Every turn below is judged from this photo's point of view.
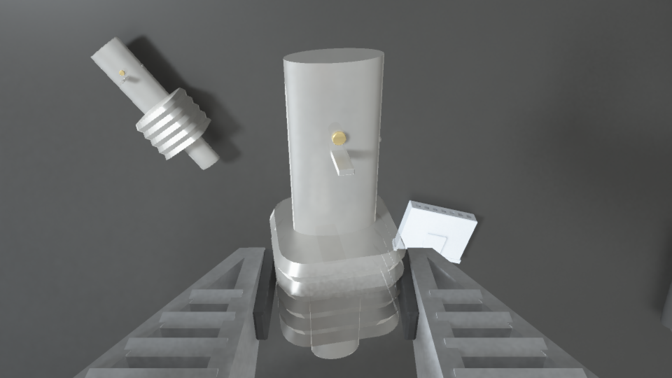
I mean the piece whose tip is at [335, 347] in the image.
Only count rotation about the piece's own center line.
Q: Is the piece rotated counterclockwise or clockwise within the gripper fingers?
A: Counterclockwise
